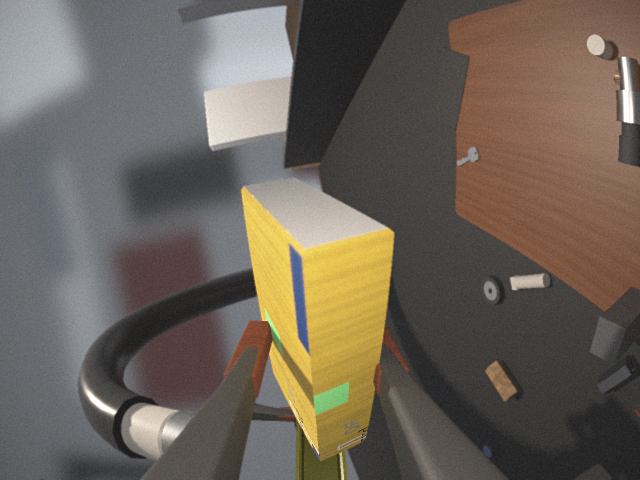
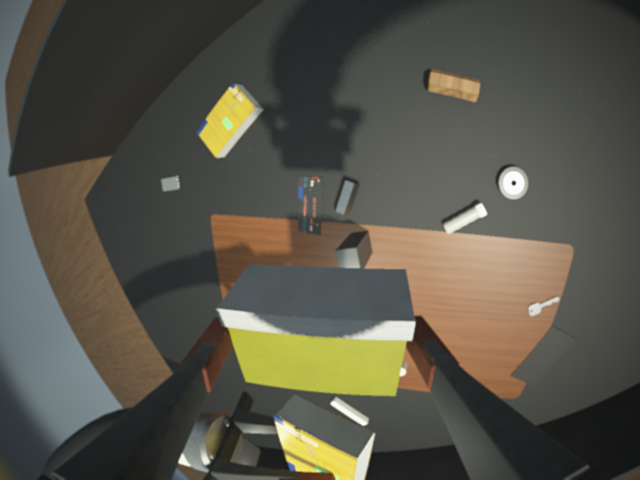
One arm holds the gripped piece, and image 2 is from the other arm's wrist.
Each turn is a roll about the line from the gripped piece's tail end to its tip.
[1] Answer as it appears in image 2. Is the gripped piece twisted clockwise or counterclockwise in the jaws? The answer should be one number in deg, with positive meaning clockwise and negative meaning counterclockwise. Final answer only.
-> 24

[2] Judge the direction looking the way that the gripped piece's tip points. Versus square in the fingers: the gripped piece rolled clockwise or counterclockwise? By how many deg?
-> 24° counterclockwise
